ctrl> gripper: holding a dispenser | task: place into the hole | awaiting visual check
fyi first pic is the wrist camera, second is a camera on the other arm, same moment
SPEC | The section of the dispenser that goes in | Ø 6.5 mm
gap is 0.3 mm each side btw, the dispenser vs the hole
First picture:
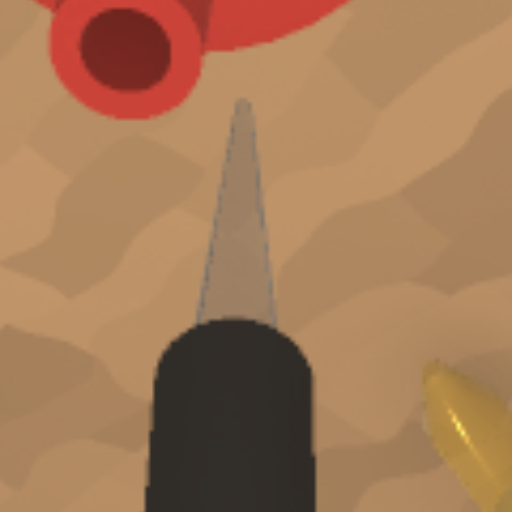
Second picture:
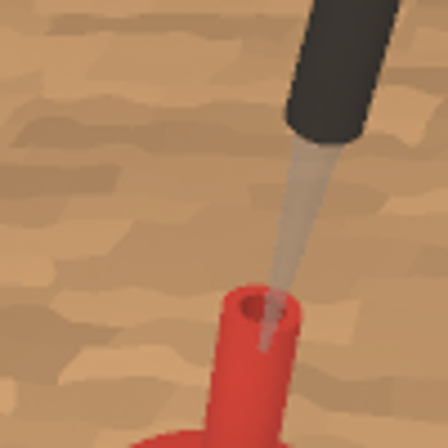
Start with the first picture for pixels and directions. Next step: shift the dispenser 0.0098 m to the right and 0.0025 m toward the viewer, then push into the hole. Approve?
Not yet. That move goes the wrong way. Tilt the dispenser's rear end 3° to the left and 3° away from the viewer, pivoting on its tip. Shift the dispenser 0.0098 m to the left and 0.0025 m toward the viewer. Then slide it straight in.
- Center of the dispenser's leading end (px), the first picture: (243, 105)
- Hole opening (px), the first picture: (125, 50)
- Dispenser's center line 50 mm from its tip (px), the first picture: (230, 487)
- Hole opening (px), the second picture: (262, 308)
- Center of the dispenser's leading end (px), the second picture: (263, 348)
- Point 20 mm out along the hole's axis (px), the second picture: (282, 194)
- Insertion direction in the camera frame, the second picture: [-0.20, 0.72, 0.66]
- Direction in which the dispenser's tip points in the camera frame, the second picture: [-0.26, 0.70, 0.67]
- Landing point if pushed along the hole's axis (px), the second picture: (262, 349)
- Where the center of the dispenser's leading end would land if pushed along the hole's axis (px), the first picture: (243, 104)
